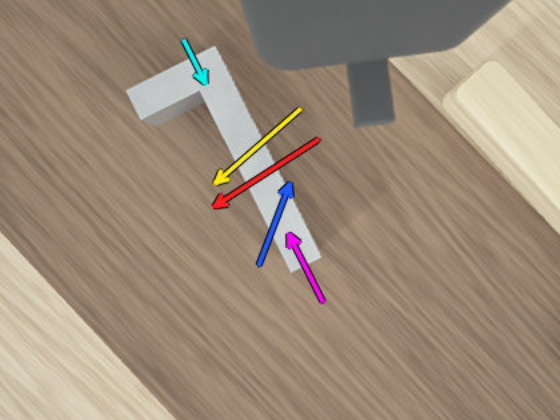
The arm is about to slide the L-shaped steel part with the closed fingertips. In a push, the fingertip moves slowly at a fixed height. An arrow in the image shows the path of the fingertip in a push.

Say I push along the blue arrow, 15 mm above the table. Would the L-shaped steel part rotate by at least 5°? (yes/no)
yes

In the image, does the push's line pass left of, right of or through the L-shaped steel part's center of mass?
Right of it

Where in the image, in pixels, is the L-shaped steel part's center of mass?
(236, 145)

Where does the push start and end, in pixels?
From (259, 264) to (289, 184)
